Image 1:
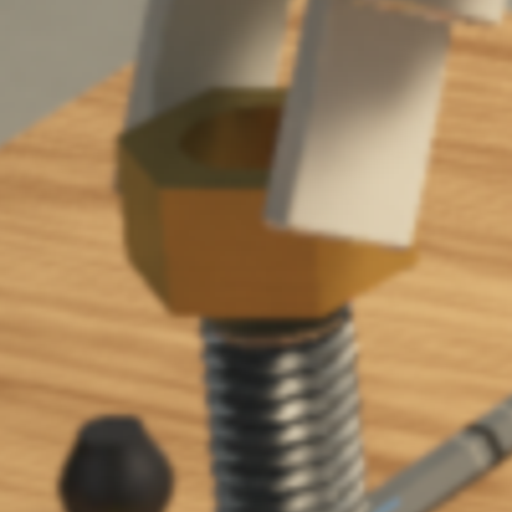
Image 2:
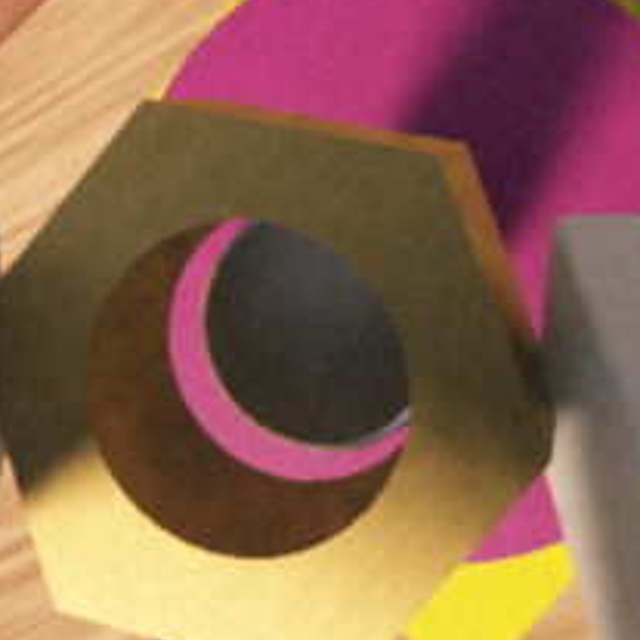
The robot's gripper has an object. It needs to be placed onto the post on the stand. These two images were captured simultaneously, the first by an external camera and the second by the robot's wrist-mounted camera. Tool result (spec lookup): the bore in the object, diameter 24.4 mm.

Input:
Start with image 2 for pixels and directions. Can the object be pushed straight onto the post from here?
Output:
Yes. It's lined up and straight, so slide it straight on.
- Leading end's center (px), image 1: x=271, y=262
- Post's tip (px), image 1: x=274, y=302
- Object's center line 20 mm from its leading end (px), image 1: x=262, y=139
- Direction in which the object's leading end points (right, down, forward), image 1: [0.02, 0.93, 0.36]
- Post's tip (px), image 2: x=317, y=326
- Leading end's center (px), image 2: x=302, y=338
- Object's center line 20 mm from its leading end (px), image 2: x=243, y=387
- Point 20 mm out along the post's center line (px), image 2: x=264, y=369
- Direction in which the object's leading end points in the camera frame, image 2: [0.23, 0.03, 0.97]
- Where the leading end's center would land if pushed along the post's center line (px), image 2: x=317, y=326
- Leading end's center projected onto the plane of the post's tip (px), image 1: x=274, y=302
